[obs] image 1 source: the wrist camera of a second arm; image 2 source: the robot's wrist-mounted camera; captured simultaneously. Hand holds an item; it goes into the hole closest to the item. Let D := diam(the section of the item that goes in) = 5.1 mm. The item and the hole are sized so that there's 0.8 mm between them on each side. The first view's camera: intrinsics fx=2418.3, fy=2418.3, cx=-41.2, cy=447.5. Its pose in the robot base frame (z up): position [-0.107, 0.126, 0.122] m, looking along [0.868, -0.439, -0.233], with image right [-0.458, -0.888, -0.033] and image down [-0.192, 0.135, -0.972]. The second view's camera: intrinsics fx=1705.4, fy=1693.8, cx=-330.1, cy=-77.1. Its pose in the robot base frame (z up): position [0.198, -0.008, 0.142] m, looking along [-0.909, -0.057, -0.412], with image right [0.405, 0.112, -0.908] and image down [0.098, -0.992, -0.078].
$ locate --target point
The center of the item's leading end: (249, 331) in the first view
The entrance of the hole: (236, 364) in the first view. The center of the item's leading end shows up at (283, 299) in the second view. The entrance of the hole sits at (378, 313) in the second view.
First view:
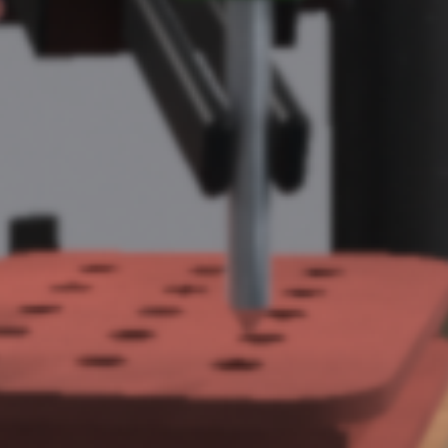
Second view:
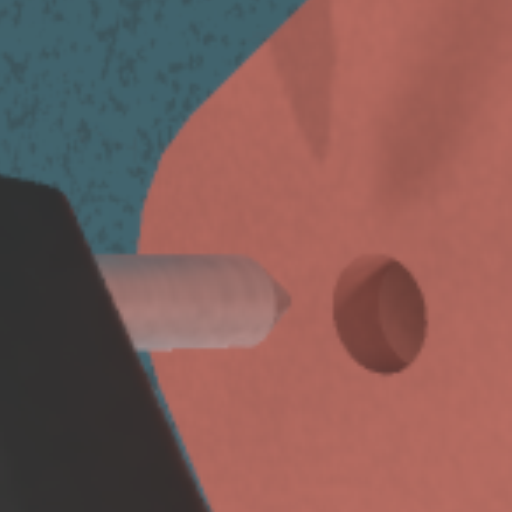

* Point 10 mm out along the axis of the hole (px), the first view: (236, 281)
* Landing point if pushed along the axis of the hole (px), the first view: (249, 368)
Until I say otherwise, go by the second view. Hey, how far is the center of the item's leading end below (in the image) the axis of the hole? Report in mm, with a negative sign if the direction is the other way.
-1
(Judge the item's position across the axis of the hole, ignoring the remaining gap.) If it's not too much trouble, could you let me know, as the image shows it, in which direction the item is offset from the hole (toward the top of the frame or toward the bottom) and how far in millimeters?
Toward the top of the frame, 1 mm
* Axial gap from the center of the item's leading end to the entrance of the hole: 4 mm
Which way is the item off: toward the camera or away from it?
Away from the camera, 3 mm.
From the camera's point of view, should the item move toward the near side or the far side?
Toward the near side.
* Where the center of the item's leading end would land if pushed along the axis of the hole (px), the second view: (342, 298)
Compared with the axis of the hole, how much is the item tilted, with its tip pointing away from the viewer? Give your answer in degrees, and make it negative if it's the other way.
-0.2
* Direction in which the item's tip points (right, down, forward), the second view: [0.91, 0.08, 0.41]
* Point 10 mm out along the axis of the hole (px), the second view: (242, 316)
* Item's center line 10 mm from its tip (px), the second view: (143, 302)
